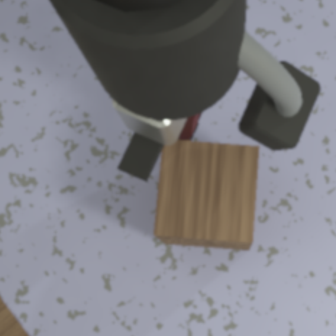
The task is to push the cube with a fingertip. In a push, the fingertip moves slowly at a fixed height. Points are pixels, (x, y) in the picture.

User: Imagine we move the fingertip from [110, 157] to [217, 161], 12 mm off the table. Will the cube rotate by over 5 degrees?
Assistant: Yes
